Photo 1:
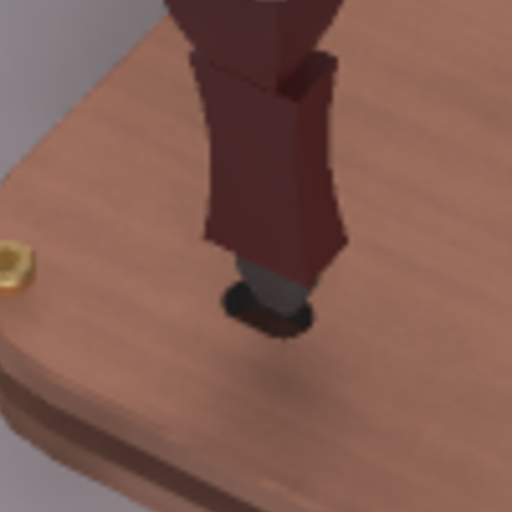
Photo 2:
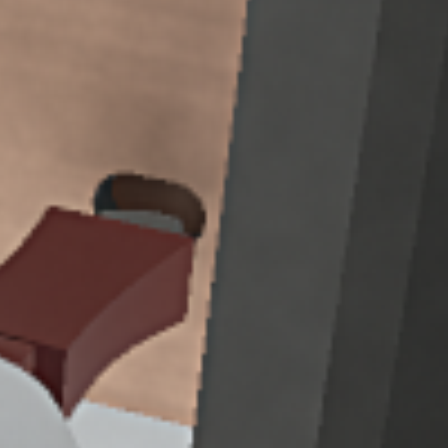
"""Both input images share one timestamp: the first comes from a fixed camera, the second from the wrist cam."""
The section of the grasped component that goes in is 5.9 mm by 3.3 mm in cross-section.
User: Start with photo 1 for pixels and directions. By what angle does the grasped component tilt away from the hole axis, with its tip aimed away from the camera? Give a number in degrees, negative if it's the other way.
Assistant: 0
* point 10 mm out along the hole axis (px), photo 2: (76, 271)
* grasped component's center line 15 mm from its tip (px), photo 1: (268, 135)
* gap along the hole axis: 2 mm
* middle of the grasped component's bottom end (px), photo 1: (280, 301)
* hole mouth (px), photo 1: (267, 308)
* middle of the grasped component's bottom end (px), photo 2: (157, 227)
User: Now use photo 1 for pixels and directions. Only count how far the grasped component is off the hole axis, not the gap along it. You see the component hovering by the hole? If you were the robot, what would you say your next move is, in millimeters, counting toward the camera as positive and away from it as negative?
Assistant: -1 mm
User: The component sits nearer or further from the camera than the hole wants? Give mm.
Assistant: Nearer, 1 mm.
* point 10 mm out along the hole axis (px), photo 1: (262, 200)
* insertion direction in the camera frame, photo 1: [0.01, 0.74, 0.67]
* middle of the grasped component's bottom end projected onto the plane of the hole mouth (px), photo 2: (168, 219)
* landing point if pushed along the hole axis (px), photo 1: (280, 317)
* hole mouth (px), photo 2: (148, 211)
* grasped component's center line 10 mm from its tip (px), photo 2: (83, 290)
